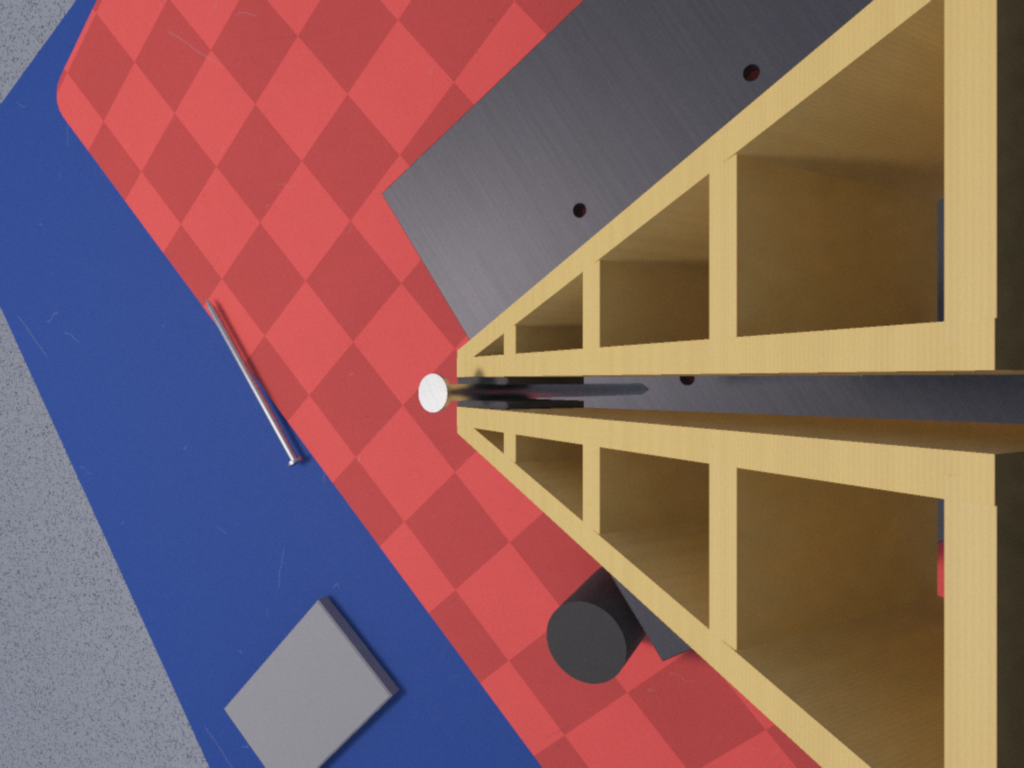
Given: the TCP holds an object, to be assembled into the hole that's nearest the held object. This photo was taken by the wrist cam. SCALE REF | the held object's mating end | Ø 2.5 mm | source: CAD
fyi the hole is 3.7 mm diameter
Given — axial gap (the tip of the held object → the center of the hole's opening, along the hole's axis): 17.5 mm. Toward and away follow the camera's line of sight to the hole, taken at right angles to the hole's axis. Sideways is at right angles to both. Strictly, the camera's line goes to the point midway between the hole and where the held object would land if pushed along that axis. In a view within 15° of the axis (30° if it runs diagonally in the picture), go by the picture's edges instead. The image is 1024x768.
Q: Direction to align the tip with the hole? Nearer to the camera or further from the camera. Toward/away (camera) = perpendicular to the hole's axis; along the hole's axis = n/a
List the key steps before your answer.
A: Tip at (648, 388), hole at (687, 378)
Gap along the axis ≈ 17.5 mm
Pushed straight in, it lands at (670, 378)
Its miss has a component of 15.6 px further from the camera
Scale that way ≈ 4.07 px/mm
Offset = 15.6 / 4.07 = 3.8 mm
Answer: Nearer

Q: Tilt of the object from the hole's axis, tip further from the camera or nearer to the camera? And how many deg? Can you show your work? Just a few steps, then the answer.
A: Tip at (648, 388)
50 mm back along its center line: (512, 391)
If it were straight, that would be at (556, 431)
The difference has a component of 24.8 px further from the camera
At about 5.37 px/mm, that's 24.8 / 5.37 = 4.6 mm
Its rear end leans asin(4.6 / 50) = 5° that way, so its tip points nearer to the camera
Answer: Nearer, 5 degrees

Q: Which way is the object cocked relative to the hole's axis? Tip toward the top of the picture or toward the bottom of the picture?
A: Down
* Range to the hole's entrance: 18.7 cm
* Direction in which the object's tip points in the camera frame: [0.59, 0.00, 0.81]
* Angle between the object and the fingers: 69 degrees
